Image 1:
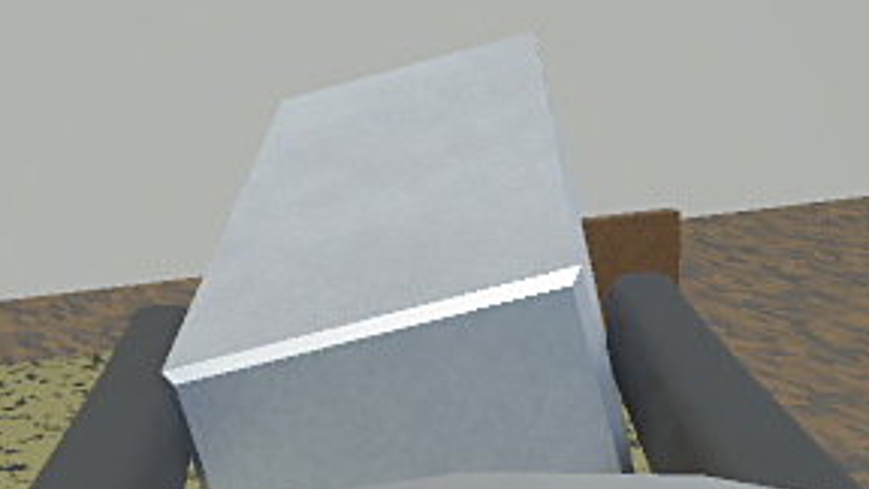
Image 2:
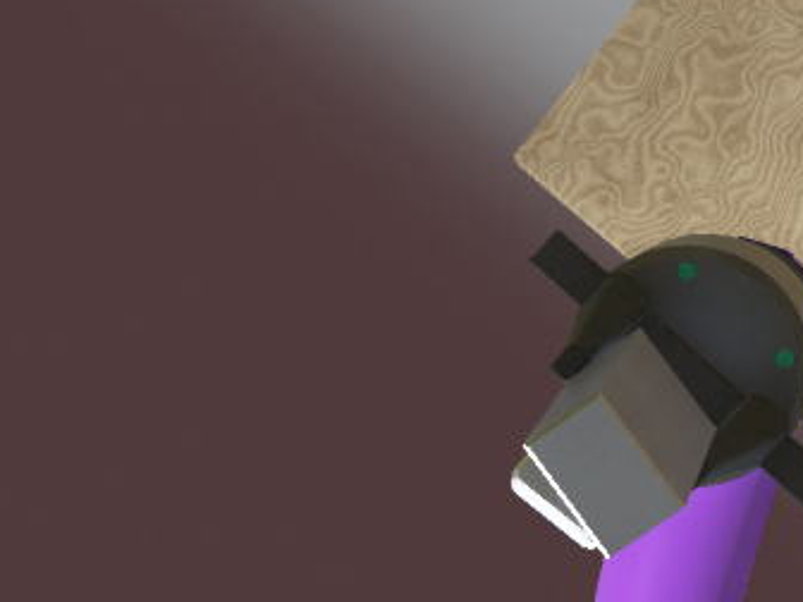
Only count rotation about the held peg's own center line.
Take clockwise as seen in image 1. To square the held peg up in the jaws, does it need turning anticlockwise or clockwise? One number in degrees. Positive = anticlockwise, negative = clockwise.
-12
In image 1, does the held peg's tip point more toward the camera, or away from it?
away
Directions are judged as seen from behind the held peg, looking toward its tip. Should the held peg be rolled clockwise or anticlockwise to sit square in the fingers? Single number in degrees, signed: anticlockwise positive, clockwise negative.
-12
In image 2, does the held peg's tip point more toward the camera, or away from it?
toward
